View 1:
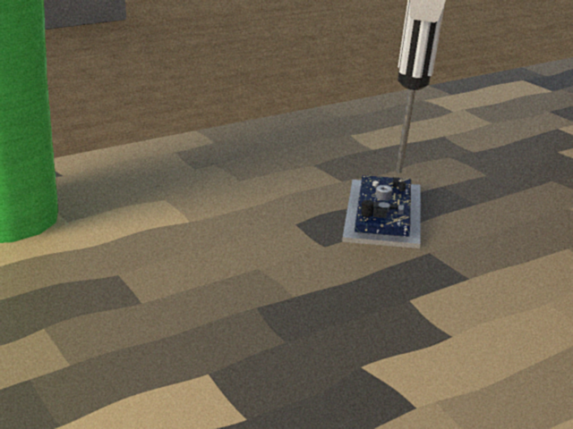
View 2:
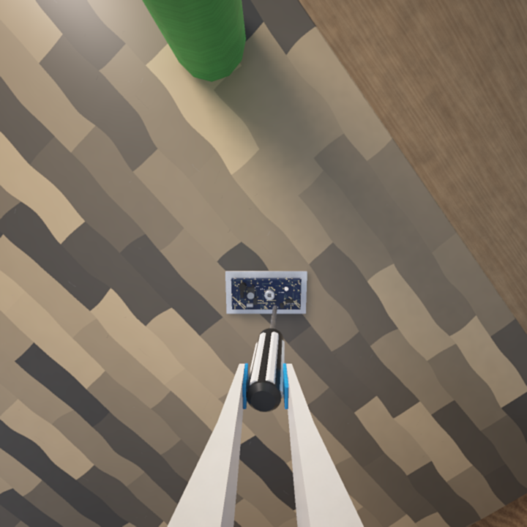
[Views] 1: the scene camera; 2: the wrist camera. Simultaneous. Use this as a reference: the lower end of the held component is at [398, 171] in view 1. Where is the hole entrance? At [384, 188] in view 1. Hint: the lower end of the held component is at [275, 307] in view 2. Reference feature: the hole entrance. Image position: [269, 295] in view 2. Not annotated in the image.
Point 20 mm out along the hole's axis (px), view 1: [386, 160]
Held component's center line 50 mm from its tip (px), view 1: [410, 102]
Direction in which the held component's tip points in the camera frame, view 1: [-0.07, 0.85, 0.53]
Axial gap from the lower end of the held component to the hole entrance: 10.4 mm
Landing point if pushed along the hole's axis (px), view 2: [274, 303]
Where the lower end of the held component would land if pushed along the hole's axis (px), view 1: [397, 185]
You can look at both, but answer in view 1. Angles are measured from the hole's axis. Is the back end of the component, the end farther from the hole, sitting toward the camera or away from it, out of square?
Toward the camera
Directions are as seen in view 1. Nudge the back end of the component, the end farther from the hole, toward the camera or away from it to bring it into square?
Away from it
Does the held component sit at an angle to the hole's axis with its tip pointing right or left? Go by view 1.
Left
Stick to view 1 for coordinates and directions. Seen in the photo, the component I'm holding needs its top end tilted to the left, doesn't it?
Yes
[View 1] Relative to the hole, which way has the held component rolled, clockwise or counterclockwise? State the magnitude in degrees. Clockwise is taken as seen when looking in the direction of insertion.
Can't tell exactly from this view: probably between 9° clockwise and 46° counterclockwise. I'd look again from closer, or from another side.
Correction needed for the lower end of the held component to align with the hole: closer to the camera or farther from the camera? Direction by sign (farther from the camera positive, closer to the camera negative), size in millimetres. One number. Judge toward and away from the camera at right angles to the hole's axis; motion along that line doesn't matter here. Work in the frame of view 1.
-5.5
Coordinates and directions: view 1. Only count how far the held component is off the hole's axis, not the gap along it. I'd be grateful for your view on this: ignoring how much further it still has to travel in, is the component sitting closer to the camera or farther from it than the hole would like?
farther
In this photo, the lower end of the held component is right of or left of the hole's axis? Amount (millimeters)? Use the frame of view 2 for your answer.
Right, 4.8 mm
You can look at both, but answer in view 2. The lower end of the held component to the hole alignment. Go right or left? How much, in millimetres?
Left, 4.8 mm
